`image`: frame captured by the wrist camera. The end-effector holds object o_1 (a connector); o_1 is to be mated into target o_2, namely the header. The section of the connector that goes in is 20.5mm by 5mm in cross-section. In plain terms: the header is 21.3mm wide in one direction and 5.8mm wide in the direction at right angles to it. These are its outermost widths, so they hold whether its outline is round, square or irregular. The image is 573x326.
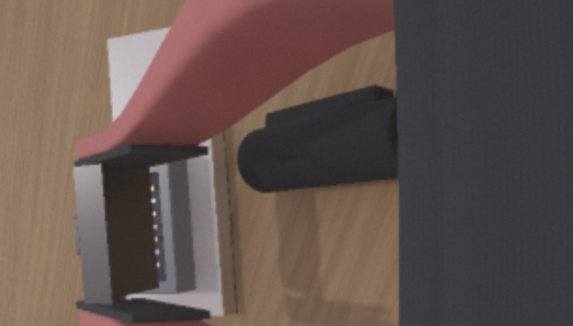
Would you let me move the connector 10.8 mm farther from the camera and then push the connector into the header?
Yes. It's already straight, so go ahead.
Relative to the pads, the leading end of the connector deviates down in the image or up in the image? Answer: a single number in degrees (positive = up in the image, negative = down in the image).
4
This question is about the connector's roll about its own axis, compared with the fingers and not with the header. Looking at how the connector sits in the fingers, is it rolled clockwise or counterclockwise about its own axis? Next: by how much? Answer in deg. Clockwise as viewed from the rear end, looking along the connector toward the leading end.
1 degree counterclockwise
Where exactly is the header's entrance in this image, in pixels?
(150, 227)
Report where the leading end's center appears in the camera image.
(143, 228)
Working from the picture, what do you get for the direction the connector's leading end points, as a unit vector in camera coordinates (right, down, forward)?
[0.51, -0.15, 0.85]
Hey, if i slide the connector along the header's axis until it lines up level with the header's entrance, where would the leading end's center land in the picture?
(197, 220)
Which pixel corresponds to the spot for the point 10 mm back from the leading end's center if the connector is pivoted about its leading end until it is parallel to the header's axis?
(108, 232)
